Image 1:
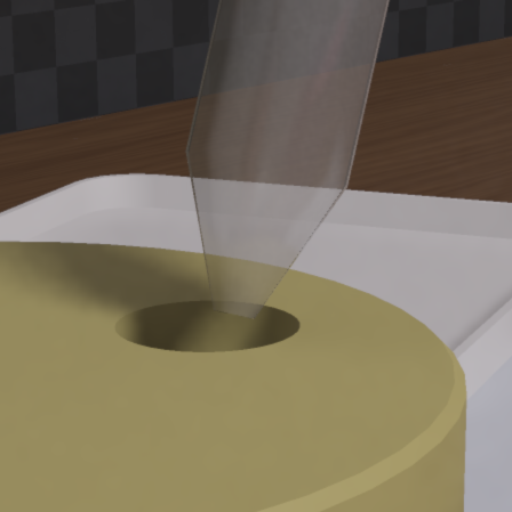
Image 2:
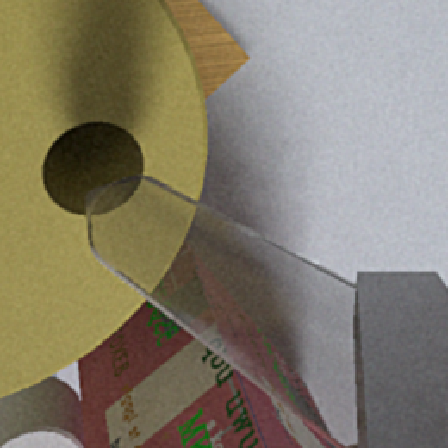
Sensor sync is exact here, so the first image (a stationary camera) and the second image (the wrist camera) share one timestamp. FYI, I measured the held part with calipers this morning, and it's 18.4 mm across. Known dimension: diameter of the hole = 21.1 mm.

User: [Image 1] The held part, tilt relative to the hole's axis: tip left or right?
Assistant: Left
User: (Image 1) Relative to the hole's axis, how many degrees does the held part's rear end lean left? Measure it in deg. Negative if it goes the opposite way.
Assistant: -13
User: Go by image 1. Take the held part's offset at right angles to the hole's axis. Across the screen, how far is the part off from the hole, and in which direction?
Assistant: 3.0 mm to the right
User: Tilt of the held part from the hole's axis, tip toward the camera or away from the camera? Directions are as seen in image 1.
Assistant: Toward
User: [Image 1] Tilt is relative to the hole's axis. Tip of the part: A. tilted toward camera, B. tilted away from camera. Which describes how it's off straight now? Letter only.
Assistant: A
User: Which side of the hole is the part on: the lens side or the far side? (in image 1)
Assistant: the lens side
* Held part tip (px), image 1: (233, 314)
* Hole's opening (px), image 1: (207, 325)
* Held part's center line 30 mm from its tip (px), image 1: (292, 51)
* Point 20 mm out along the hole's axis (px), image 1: (205, 151)
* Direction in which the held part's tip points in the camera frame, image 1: [-0.22, 0.98, -0.01]
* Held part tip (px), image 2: (95, 199)
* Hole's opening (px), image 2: (93, 169)
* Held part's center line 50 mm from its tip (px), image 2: (230, 285)
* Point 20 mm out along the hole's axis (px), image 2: (102, 214)
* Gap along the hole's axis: 2.5 mm
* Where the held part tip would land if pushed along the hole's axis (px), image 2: (94, 193)
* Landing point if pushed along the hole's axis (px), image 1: (234, 336)
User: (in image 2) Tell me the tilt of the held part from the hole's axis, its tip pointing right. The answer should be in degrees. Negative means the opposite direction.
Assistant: -21
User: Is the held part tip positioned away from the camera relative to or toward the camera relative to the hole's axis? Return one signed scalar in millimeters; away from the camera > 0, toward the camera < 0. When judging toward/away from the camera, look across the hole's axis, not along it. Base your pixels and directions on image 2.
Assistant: 5.5
